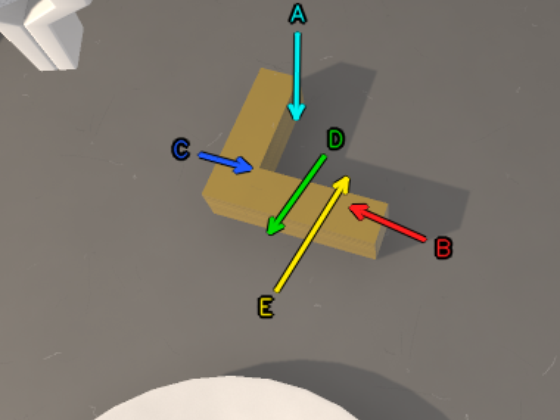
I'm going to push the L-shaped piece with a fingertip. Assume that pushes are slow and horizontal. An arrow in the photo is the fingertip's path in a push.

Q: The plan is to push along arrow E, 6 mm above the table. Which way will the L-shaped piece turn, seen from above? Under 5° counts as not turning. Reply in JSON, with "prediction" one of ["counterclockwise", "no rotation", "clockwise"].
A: {"prediction": "counterclockwise"}
